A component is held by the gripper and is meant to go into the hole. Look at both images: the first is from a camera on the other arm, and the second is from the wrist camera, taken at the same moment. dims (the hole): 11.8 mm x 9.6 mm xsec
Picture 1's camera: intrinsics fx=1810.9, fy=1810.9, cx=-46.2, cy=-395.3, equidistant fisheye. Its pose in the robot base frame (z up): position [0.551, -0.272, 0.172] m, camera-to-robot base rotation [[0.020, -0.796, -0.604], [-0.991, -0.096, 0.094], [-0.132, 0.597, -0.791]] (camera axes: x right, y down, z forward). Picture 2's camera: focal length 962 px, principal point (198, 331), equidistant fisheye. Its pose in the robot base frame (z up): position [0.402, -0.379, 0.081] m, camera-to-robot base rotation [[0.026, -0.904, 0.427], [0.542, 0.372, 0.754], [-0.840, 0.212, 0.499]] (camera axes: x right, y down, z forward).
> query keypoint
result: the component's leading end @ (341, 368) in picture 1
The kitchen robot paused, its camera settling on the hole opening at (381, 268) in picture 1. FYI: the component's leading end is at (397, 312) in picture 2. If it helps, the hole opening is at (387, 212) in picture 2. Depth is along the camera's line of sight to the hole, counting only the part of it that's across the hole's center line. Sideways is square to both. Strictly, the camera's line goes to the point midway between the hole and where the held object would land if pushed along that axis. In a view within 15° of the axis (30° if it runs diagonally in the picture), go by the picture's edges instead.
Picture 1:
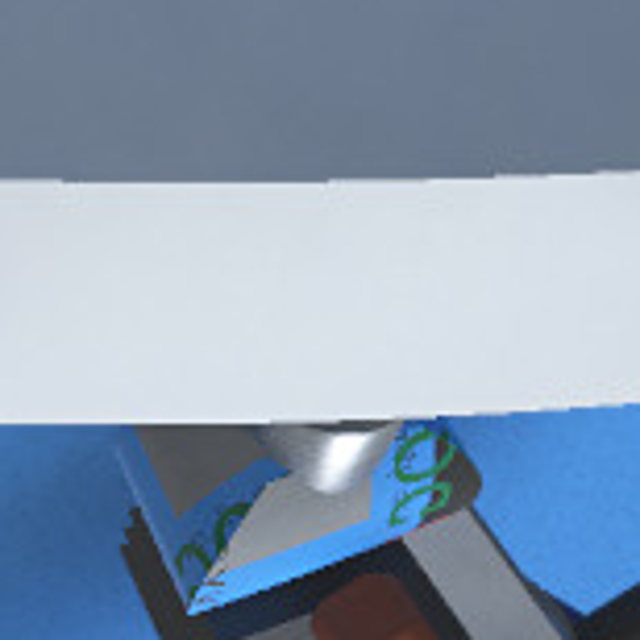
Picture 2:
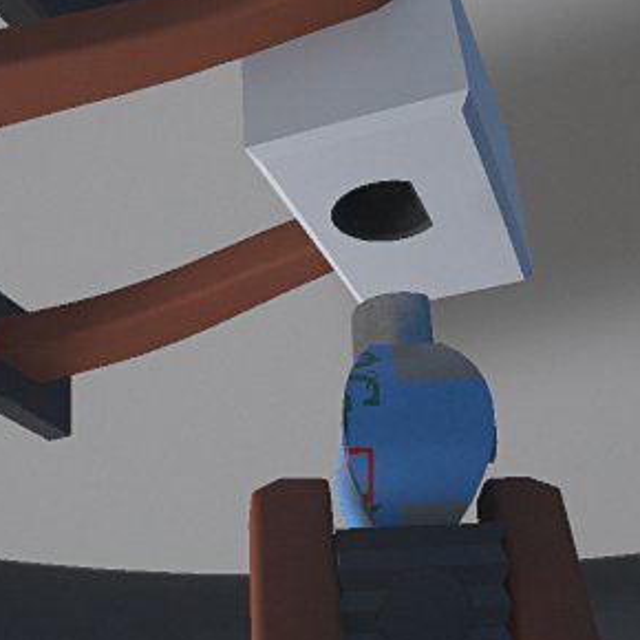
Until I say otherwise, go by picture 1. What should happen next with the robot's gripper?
Twist the component 20 degrees counterclockwise, as seen from its back end. Then guide it straight in.
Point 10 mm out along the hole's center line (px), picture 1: (349, 348)
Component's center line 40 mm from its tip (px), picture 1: (243, 592)
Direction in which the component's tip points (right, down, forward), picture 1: [0.03, -0.79, -0.61]
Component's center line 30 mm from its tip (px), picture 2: (415, 591)
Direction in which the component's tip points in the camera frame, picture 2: [0.01, -0.91, 0.42]
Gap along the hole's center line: 12.8 mm
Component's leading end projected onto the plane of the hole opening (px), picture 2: (387, 212)
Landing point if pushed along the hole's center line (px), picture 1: (382, 268)
